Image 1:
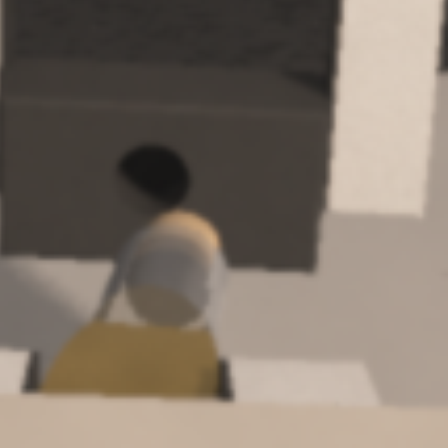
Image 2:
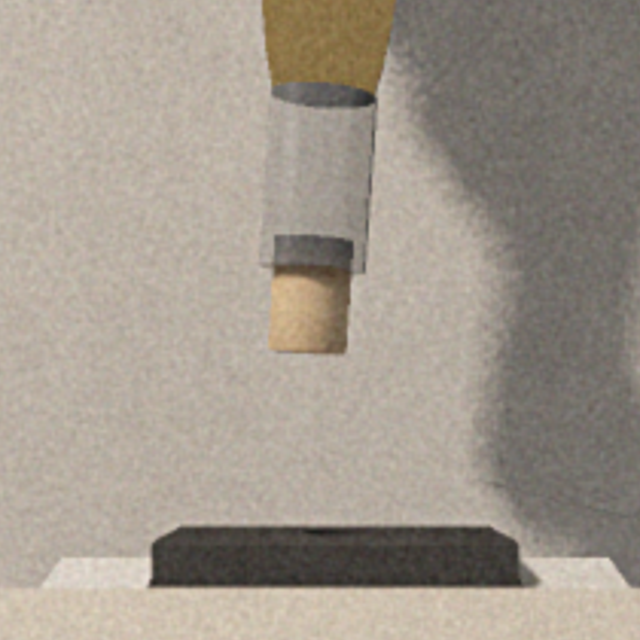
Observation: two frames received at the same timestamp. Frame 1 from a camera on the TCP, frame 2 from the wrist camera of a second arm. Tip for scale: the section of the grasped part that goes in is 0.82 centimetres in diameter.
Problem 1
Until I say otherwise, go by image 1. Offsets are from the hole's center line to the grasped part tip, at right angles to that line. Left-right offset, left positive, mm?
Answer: -3.8 mm
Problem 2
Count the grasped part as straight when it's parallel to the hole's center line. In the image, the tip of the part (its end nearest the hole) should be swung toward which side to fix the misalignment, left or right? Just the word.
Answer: left
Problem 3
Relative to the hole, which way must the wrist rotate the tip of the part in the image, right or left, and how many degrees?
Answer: Left, 4 degrees
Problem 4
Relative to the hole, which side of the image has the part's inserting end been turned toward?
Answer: Right
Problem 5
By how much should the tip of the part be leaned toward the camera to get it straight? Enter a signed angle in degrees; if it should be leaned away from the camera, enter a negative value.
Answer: 3°
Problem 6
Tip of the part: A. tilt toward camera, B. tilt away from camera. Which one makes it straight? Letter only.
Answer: A
